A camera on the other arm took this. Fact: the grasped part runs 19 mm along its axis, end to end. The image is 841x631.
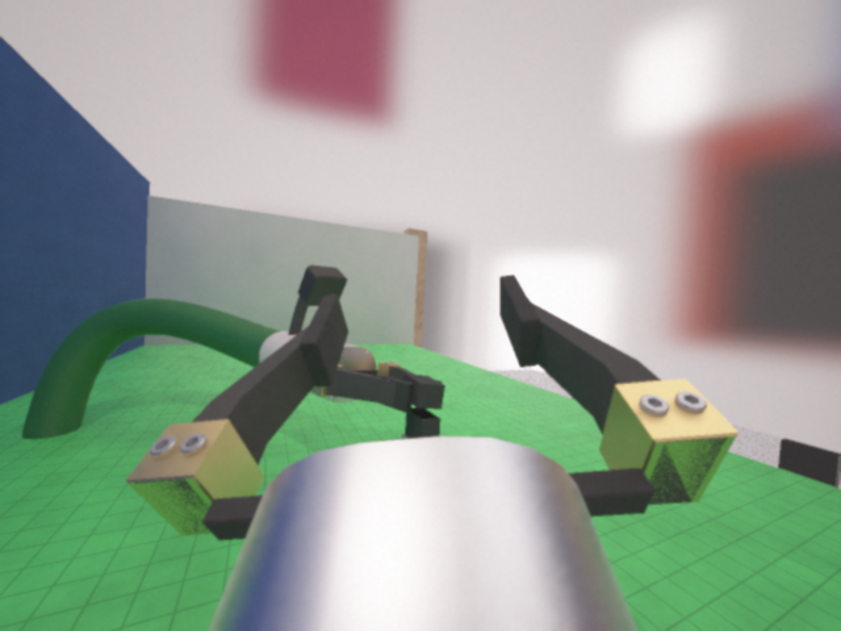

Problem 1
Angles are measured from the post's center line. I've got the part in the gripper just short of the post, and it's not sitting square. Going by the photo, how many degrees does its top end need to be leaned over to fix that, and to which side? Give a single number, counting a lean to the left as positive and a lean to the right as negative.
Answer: 6°
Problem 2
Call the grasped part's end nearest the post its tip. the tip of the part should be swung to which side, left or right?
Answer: right
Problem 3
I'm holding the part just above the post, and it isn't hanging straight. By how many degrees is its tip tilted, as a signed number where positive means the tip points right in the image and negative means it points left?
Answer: -6°
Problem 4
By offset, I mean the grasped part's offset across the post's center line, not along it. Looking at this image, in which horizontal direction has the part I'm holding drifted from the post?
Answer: To the left.
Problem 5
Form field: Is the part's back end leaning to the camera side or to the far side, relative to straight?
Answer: The back end leans 3° to the far side.
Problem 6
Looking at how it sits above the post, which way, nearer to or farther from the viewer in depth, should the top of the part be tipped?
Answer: Toward the viewer
